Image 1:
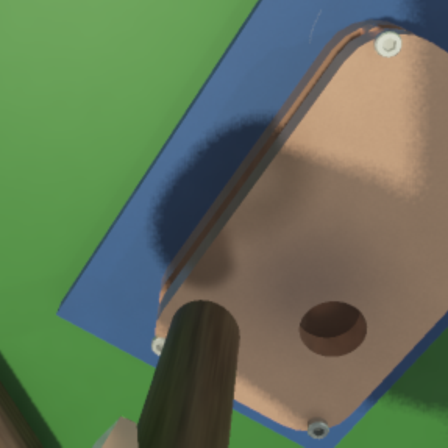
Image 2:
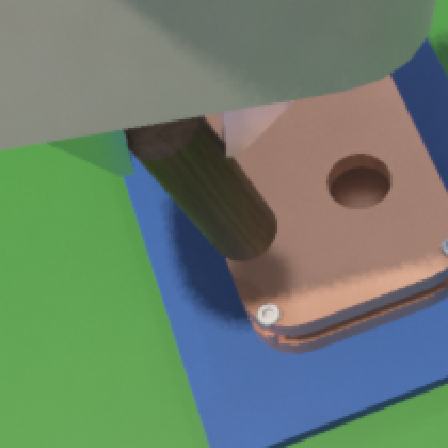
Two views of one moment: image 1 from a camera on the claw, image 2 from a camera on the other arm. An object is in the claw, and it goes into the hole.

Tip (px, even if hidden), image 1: (205, 328)
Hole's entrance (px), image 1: (333, 329)
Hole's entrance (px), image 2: (359, 181)
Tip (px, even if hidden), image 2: (248, 234)
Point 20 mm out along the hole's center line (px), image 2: (353, 141)
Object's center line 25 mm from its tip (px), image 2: (211, 187)
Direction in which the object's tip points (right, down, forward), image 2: [0.20, 0.43, 0.88]
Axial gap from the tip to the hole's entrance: 11.0 mm
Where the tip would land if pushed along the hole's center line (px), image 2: (255, 253)
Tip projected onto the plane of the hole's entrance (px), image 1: (205, 298)

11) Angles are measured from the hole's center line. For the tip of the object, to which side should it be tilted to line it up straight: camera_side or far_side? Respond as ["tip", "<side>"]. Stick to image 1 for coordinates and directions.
["tip", "camera_side"]

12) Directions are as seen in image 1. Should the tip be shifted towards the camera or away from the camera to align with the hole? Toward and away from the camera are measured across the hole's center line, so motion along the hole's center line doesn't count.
Away

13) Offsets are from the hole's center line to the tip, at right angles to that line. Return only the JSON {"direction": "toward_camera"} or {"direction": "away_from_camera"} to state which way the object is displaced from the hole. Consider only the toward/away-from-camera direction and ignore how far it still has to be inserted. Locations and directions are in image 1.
{"direction": "toward_camera"}

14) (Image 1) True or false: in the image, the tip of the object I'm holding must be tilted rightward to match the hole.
False

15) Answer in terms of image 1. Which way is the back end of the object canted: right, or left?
It's canted left.

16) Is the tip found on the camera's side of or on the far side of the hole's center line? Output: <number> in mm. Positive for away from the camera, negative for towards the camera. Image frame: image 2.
-15.1
